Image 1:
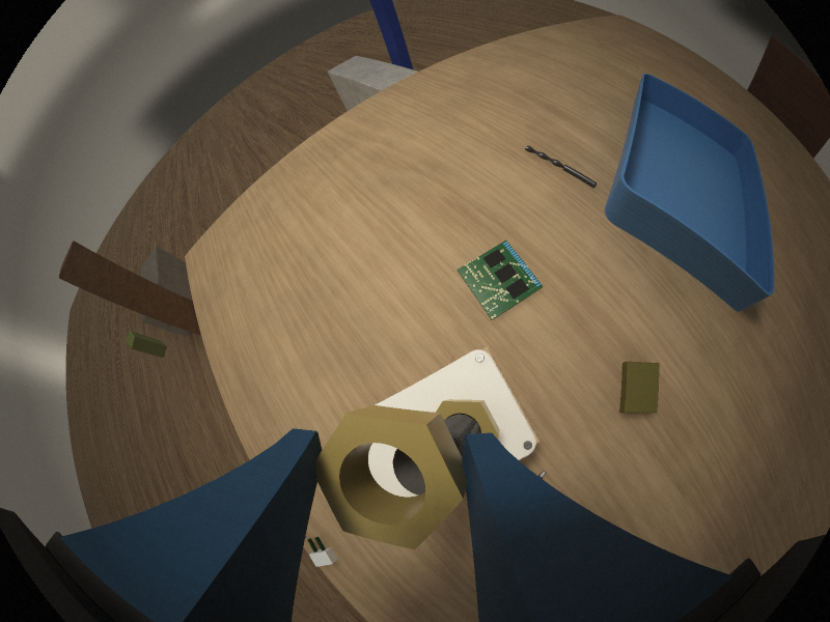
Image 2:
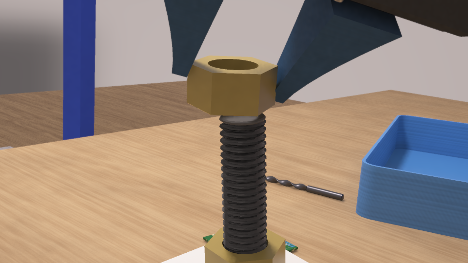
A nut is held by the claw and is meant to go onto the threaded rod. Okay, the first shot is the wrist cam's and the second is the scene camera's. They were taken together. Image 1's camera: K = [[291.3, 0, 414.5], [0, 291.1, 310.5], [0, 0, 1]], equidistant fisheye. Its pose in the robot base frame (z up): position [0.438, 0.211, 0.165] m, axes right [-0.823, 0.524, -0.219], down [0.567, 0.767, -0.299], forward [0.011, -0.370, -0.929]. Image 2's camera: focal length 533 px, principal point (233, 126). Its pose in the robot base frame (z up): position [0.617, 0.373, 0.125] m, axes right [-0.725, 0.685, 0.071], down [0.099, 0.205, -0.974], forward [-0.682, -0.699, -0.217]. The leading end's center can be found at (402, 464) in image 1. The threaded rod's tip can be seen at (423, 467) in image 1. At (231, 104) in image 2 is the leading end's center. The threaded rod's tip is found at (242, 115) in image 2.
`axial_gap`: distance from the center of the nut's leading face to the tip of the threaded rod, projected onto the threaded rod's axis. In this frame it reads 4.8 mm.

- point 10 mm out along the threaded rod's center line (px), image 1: (411, 477)
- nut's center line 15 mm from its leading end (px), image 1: (383, 482)
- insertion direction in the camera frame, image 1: [0.32, 0.24, 0.92]
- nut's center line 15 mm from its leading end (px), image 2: (232, 69)
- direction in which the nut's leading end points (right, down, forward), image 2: [-0.05, 0.94, 0.33]
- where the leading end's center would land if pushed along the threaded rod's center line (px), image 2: (231, 115)
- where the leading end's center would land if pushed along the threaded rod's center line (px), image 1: (408, 460)

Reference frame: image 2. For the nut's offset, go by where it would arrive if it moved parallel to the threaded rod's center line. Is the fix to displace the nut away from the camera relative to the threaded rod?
No

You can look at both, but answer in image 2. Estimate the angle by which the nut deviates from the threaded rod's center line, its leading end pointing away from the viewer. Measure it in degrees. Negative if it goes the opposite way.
+2.3

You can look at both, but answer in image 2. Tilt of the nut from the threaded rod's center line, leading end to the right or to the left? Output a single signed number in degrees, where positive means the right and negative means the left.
-4.3

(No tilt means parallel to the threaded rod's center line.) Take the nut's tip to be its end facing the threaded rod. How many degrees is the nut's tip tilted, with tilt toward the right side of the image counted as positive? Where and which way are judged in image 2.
-4.3°
